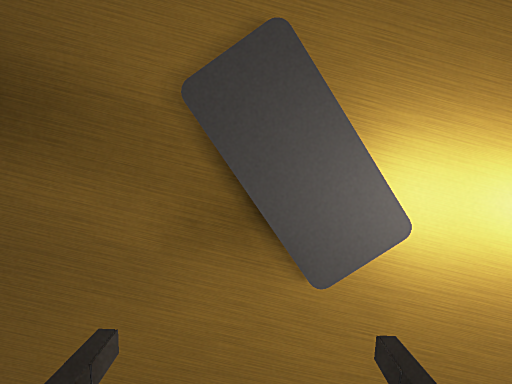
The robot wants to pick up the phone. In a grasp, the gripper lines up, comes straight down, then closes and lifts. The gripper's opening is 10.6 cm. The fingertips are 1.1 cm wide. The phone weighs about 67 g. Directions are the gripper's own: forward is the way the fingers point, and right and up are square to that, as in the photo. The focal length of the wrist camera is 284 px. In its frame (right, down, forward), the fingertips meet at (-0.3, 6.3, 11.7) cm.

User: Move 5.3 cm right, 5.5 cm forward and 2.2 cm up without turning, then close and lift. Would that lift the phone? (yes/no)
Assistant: no

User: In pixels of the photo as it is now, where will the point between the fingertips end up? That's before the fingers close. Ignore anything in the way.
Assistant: (339, 250)

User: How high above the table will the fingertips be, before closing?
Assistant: 0.5 cm
